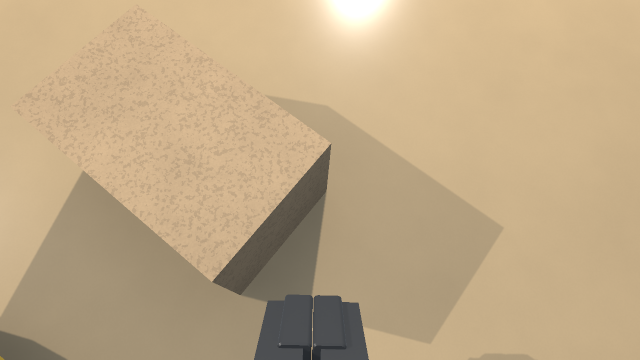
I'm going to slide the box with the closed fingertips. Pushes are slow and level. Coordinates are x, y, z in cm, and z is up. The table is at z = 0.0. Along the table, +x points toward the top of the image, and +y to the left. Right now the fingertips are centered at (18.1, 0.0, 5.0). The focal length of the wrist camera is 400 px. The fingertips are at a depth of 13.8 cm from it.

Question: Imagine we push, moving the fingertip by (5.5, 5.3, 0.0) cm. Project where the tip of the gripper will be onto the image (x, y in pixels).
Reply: (177, 175)

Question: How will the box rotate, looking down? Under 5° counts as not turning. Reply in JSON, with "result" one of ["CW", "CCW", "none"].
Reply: {"result": "CW"}

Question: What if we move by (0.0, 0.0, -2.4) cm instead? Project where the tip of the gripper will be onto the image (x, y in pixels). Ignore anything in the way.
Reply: (312, 326)

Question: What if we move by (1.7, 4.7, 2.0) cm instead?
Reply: (161, 267)

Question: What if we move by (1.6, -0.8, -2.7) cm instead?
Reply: (332, 284)

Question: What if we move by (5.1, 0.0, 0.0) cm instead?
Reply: (313, 186)
